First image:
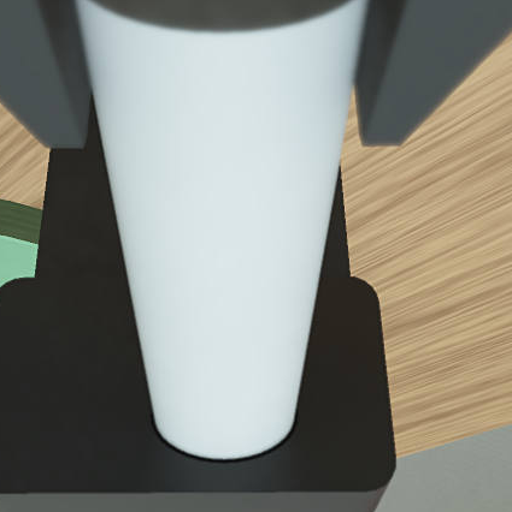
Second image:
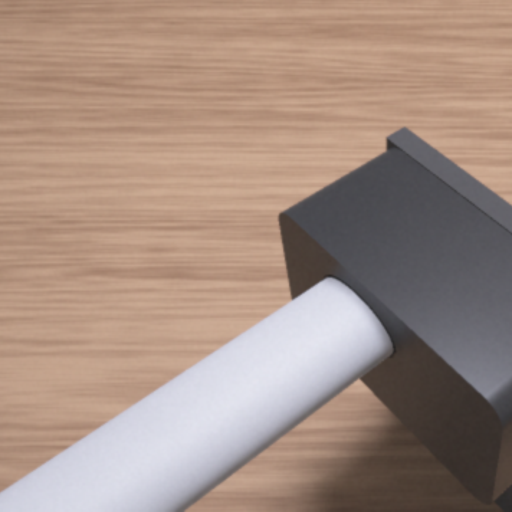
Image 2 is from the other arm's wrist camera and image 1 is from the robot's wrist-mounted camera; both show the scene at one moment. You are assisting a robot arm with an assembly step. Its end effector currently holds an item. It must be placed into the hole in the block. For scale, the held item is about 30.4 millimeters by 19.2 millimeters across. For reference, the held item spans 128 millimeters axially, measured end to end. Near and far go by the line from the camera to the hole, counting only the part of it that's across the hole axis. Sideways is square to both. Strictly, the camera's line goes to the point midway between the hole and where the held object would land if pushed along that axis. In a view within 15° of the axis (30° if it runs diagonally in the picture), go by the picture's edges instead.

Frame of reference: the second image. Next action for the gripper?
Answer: It's lined up and straight, so slide it straight in.
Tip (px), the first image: (224, 415)
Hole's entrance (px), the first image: (224, 415)
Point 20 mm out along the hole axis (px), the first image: (224, 380)
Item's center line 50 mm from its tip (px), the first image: (223, 313)
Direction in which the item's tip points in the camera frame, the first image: [0.00, 0.54, 0.84]
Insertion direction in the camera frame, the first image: [0.00, 0.54, 0.84]
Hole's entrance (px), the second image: (358, 315)
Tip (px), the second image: (357, 315)
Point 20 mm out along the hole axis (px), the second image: (300, 356)
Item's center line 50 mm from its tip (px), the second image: (200, 426)
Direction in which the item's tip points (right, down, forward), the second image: [0.73, -0.46, 0.51]
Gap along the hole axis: 0.2 mm
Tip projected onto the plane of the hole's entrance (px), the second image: (358, 315)
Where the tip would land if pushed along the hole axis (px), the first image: (224, 416)
